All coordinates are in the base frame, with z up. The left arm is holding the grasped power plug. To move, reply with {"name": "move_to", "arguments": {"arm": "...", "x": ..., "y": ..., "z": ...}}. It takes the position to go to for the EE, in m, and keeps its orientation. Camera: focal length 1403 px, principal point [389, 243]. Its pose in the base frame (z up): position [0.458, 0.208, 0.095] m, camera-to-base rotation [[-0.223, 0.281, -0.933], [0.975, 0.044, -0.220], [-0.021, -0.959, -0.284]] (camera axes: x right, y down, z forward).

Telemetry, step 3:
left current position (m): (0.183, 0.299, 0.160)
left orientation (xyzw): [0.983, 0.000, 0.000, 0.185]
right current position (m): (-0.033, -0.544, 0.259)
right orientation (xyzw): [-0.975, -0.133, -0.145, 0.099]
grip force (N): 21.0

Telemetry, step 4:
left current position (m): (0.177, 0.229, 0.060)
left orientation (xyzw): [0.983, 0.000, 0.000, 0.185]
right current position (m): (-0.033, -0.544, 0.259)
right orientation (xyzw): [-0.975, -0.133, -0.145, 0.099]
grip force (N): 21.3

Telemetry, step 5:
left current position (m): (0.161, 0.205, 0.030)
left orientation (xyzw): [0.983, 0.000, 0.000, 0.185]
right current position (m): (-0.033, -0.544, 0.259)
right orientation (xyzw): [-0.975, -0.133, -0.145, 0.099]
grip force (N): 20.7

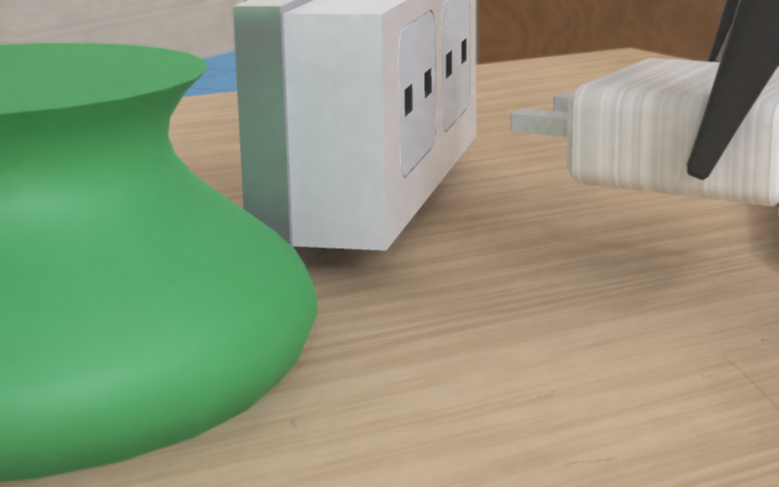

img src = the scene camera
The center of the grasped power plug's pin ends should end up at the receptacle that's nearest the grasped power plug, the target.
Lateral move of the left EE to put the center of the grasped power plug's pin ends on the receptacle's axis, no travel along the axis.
{"name": "move_to", "arguments": {"arm": "left", "x": 0.157, "y": 0.205, "z": 0.033}}
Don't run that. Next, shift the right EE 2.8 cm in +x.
{"name": "move_to", "arguments": {"arm": "right", "x": -0.005, "y": -0.544, "z": 0.259}}
